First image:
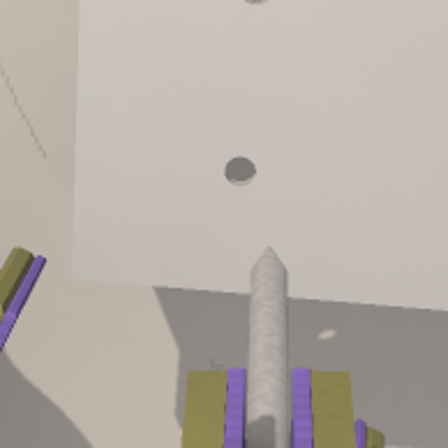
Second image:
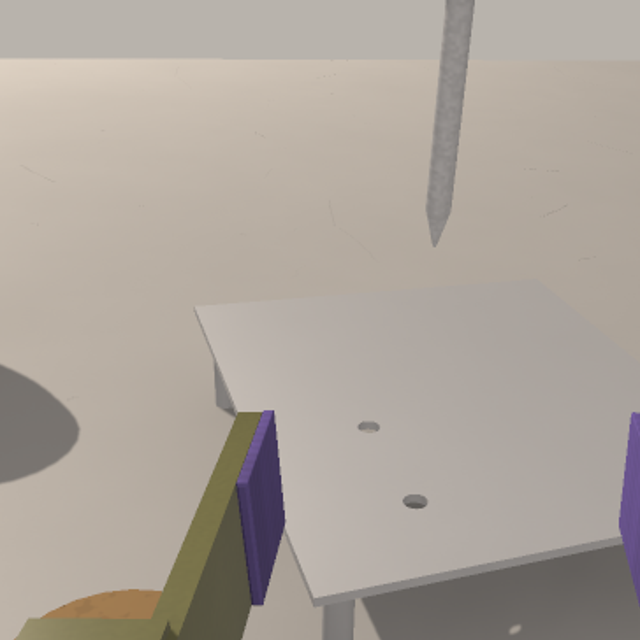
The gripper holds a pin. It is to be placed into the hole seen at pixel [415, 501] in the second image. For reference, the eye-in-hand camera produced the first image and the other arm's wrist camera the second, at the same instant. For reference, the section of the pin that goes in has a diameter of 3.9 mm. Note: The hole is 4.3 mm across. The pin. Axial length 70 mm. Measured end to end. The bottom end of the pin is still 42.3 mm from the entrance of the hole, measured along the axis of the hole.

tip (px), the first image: (269, 248)
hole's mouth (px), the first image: (240, 171)
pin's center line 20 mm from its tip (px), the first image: (268, 344)
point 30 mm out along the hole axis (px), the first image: (235, 266)
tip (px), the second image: (434, 246)
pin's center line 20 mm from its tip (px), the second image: (448, 116)
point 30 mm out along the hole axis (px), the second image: (428, 341)
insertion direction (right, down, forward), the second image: [-0.08, 0.87, 0.49]
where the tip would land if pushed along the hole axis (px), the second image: (416, 472)
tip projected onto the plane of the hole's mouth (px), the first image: (270, 116)

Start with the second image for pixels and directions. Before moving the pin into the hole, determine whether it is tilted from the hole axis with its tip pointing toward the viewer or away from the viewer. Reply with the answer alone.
away

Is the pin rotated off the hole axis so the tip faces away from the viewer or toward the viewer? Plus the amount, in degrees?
2° away

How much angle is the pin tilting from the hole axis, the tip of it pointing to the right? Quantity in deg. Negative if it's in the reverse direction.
-1

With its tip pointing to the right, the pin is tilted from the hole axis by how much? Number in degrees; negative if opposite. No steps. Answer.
-1

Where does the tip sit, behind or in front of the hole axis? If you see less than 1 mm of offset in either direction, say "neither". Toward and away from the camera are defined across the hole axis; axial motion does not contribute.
behind

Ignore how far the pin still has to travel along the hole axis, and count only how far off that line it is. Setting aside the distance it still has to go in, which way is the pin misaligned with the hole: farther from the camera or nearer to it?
Farther

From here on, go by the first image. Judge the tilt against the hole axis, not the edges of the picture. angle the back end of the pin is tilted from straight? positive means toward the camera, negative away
-3°
